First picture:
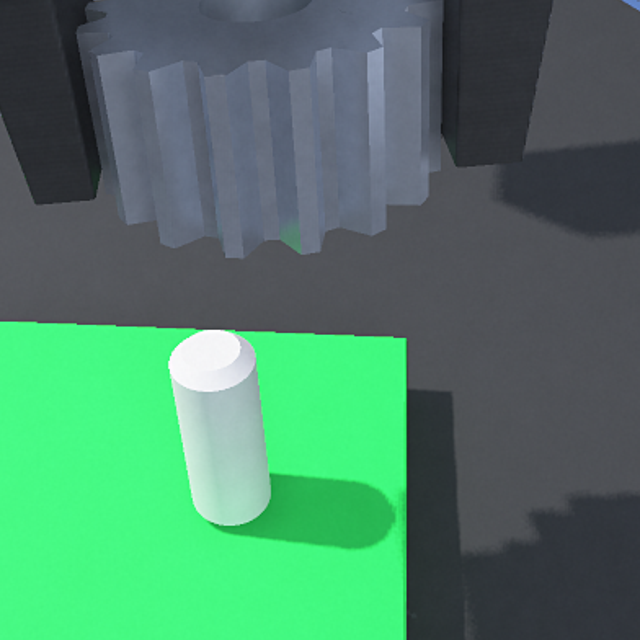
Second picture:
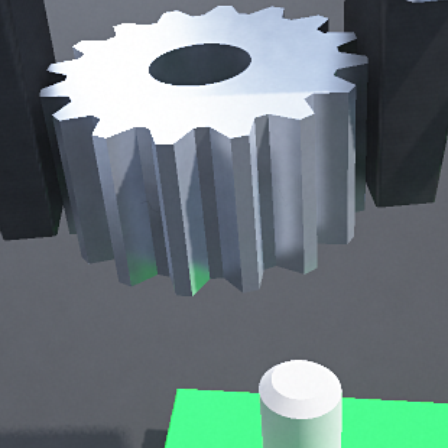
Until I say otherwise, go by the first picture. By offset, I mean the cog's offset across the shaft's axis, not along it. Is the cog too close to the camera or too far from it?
Too close

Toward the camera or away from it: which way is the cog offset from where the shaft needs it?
Toward

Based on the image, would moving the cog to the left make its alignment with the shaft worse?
No

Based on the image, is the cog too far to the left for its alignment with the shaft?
No

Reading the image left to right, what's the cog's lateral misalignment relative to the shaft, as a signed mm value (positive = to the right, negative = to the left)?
+10.5 mm
